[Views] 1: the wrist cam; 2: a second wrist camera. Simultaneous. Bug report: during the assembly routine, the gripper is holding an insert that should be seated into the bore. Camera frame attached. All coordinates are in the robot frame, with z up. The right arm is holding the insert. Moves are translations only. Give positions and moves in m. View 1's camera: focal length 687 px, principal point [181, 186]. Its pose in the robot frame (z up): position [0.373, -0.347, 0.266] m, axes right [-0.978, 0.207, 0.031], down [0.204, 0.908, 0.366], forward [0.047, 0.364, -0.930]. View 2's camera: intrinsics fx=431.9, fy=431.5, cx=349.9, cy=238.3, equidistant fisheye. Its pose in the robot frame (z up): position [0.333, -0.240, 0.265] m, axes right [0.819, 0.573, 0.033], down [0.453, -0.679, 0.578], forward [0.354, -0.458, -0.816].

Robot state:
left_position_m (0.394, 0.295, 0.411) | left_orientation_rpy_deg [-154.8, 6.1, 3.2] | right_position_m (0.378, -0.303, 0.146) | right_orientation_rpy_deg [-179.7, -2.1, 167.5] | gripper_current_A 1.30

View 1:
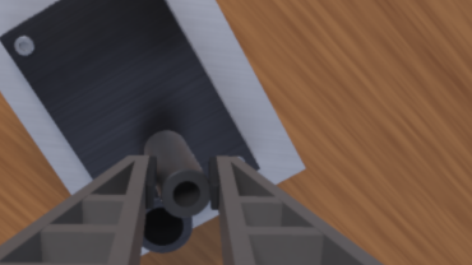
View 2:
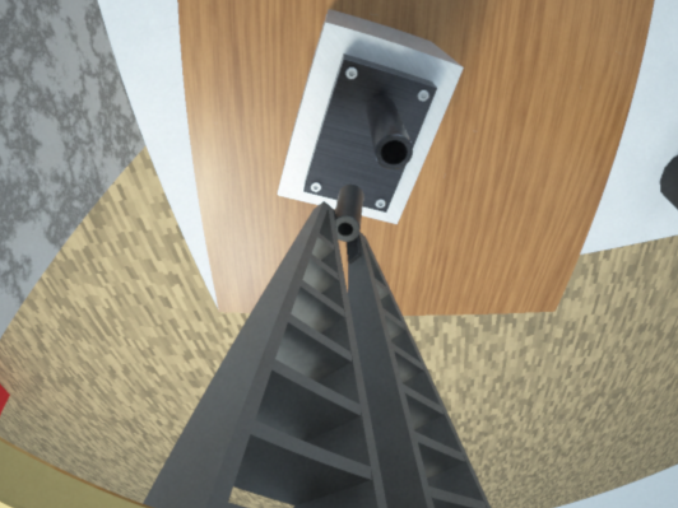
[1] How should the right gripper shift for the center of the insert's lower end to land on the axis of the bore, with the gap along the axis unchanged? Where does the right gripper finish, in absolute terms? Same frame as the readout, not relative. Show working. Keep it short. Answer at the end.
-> Now at (0.378, -0.303, 0.146)
Move by (0.005, 0.020, 0.000)
x: 0.378 + 0.005 = 0.383
y: -0.303 + 0.020 = -0.283
z: 0.146 + 0.000 = 0.146
Answer: (0.383, -0.283, 0.146)
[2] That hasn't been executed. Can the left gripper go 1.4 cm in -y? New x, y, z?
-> (0.394, 0.281, 0.411)
